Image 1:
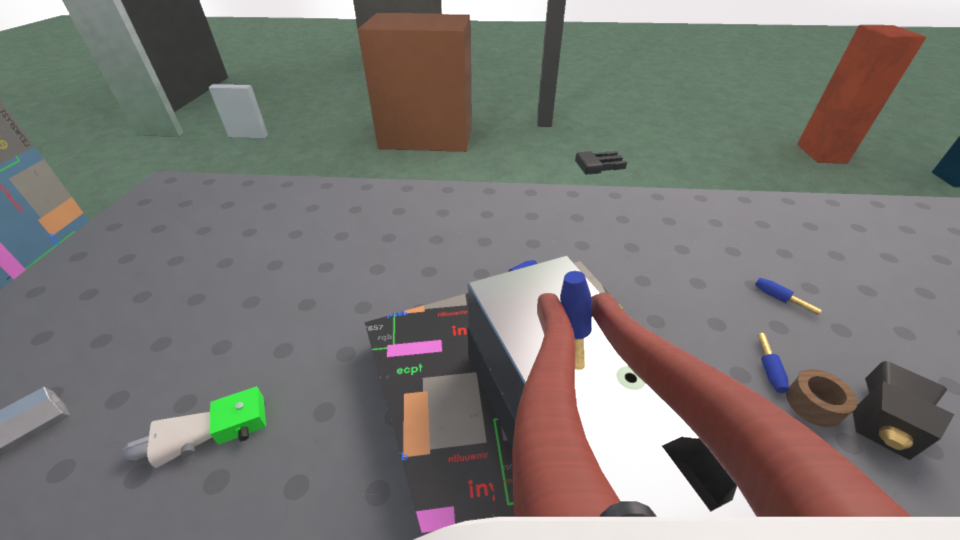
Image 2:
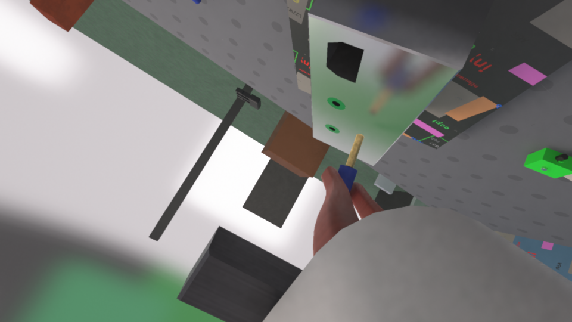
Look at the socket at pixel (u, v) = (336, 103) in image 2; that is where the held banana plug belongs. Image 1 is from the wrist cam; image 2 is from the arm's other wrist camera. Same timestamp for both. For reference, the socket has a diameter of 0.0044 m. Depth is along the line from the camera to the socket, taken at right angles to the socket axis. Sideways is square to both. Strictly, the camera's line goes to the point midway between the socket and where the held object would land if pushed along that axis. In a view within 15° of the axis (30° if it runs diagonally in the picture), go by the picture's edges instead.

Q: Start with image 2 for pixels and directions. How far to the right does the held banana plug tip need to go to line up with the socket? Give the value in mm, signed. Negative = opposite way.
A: -18.3
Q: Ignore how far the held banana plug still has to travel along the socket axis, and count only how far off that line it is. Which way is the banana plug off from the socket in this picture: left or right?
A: right
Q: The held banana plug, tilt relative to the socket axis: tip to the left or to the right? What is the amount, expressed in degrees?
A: Left, 8°
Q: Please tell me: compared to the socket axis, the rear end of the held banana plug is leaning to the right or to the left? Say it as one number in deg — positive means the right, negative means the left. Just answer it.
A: +8
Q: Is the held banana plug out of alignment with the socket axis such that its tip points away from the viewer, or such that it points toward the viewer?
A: Toward
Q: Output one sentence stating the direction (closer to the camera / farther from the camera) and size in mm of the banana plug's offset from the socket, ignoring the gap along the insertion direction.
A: The banana plug is 5.3 mm farther from the camera.
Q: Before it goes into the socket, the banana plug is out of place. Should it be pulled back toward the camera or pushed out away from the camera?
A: Pulled back
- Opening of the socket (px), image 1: (630, 377)
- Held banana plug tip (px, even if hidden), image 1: (579, 366)
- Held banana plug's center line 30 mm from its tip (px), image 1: (575, 300)
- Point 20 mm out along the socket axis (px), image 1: (645, 341)
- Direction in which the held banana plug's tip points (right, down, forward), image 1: [0.17, 0.79, 0.58]
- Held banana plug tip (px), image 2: (360, 134)
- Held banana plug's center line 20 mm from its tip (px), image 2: (347, 171)
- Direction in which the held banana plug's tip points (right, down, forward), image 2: [0.35, -0.93, 0.05]
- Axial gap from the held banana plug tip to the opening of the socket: 6.8 mm
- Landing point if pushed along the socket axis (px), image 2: (366, 123)
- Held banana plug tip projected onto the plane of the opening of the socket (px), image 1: (576, 378)
